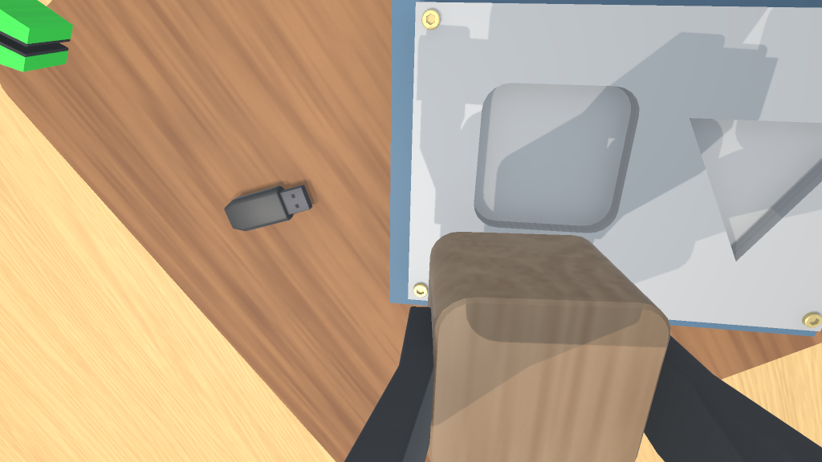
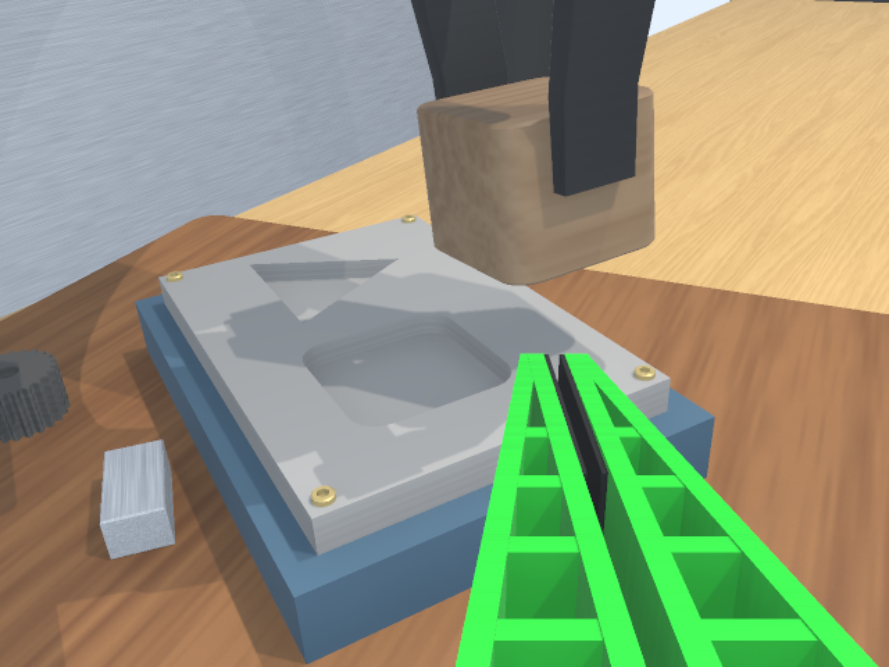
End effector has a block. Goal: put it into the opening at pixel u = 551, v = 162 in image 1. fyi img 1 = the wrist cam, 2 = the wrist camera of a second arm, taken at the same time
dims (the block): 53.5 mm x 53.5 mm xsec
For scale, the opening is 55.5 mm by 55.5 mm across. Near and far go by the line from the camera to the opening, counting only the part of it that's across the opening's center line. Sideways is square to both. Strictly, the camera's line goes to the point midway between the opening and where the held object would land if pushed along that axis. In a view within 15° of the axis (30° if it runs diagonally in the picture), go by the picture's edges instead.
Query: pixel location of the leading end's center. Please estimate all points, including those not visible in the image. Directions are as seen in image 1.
(506,306)
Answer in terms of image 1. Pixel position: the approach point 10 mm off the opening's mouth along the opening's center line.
(557,168)
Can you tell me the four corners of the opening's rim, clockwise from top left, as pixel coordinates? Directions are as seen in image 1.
(484,82), (645,87), (613,234), (472,225)
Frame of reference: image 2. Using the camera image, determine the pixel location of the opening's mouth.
(404,363)
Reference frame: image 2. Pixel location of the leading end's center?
(540,243)
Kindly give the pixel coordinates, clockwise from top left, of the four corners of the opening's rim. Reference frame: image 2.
(293,351), (437,308), (524,376), (361,434)
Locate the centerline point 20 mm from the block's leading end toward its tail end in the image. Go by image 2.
(536,180)
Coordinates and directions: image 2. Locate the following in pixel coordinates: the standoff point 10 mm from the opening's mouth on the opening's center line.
(402,336)
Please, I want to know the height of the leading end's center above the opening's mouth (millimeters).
37.2
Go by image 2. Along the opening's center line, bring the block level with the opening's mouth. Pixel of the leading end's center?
(539,347)
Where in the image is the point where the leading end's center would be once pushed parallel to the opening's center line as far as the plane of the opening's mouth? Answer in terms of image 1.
(498,259)
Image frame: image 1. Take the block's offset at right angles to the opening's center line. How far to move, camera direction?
30.0 mm toward the camera.
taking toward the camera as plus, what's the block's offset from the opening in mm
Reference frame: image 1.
-30.0 mm
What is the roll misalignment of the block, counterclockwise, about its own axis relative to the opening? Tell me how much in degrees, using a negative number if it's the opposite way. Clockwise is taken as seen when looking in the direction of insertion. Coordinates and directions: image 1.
0
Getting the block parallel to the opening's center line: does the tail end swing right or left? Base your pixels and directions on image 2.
Right
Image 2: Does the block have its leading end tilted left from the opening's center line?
No
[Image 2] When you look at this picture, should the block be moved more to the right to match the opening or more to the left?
left
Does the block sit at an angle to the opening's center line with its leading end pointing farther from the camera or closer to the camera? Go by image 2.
Closer
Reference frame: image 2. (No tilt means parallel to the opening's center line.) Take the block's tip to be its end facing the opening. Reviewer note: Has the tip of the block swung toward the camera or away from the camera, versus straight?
The tip has swung 4° toward the camera.
